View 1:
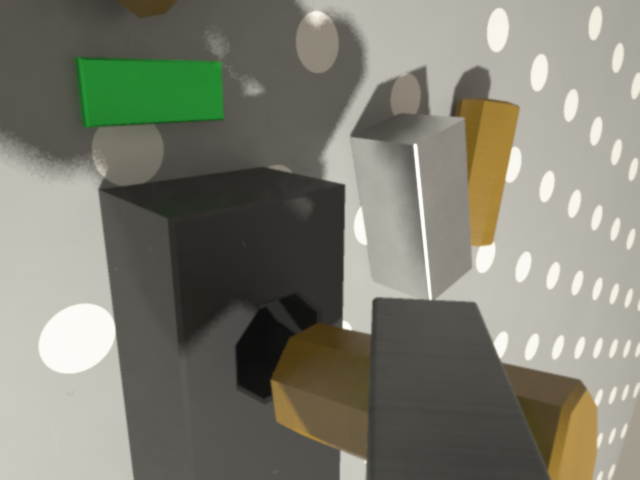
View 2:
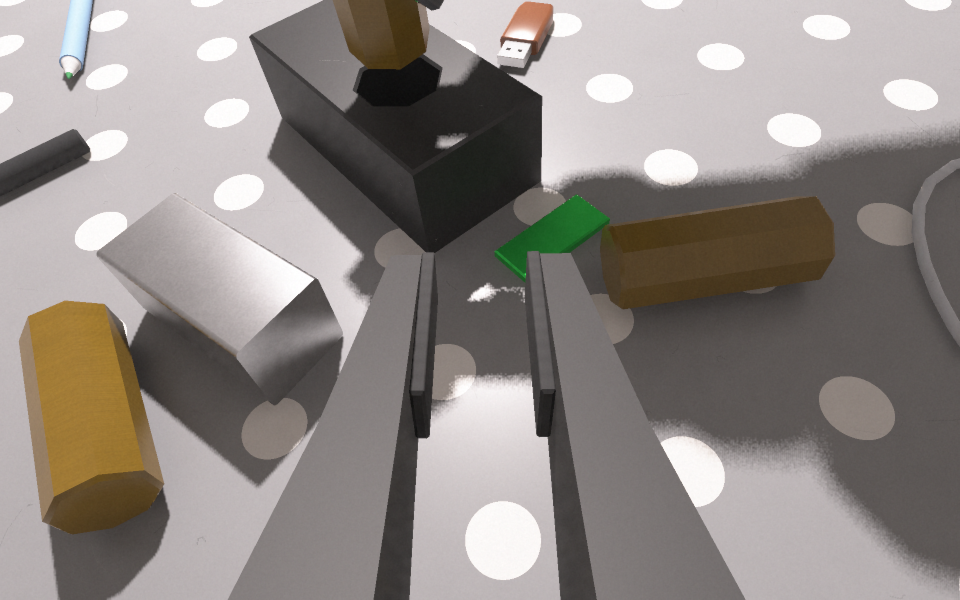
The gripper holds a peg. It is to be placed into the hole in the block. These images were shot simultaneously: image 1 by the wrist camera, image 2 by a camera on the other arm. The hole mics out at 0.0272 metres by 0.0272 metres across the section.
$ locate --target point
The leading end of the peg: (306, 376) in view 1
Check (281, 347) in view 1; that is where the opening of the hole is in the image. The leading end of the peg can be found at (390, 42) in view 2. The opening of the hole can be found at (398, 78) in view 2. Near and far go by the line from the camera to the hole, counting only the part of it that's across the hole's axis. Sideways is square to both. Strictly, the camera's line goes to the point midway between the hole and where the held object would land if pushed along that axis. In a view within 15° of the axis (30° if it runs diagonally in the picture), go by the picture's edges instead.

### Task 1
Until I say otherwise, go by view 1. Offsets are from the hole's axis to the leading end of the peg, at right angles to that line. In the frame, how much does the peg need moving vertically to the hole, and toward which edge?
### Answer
3 mm, toward the top edge

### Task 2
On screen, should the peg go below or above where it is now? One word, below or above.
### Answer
above

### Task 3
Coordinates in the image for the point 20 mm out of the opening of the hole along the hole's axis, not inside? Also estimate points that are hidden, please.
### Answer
(334, 379)

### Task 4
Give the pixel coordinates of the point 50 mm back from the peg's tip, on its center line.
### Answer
(504, 438)

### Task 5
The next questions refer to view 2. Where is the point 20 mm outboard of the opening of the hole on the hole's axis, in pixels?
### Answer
(386, 23)

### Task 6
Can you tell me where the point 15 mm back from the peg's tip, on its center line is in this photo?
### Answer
(380, 3)

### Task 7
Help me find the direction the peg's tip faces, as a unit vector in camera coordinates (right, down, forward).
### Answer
[0.06, 0.41, 0.91]

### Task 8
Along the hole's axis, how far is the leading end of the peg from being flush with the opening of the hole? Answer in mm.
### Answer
12 mm

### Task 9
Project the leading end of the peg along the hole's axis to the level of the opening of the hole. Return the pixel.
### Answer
(396, 73)

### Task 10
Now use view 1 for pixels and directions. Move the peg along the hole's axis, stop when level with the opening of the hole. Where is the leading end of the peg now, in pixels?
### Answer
(277, 358)

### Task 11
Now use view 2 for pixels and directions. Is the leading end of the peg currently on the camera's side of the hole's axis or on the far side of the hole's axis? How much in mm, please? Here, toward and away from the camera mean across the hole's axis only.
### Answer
far side, 3 mm

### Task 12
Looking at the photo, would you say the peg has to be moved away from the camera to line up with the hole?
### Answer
No
